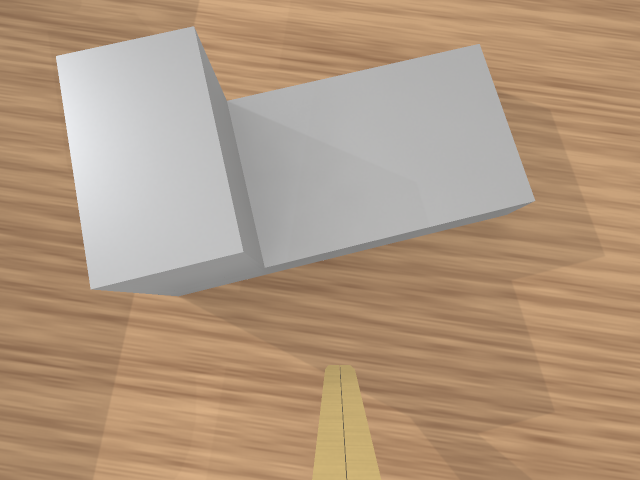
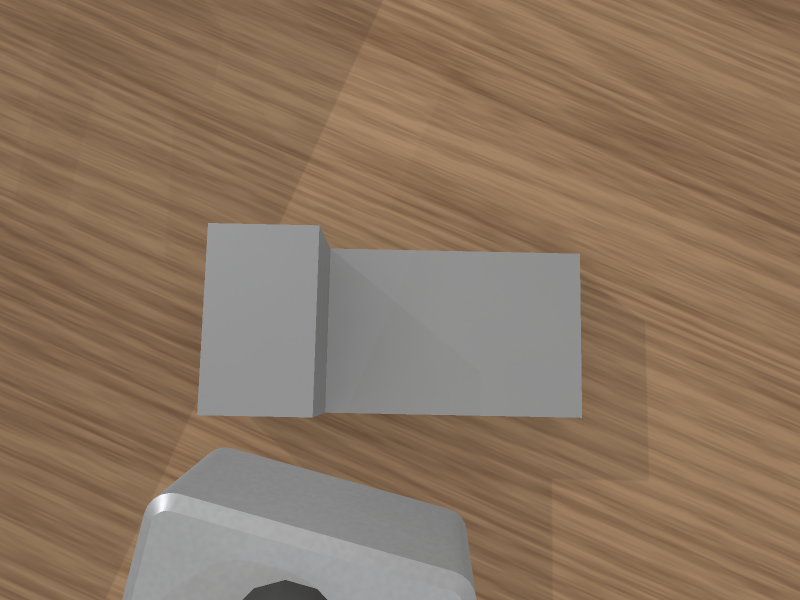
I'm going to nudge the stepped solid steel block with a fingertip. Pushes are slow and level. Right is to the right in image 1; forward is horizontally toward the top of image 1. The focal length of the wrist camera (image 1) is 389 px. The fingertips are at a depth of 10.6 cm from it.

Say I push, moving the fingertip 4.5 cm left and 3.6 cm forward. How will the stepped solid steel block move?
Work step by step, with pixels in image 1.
The push goes from (339, 369) to (181, 239).
In image 1, it goes mostly left.
The center of mass is at (282, 172).
The push's line passes below the center of mass.
Pushing left, below the center of mass, turns it clockwise.
Answer: It slides, and turns clockwise by about 15° (seen from above).
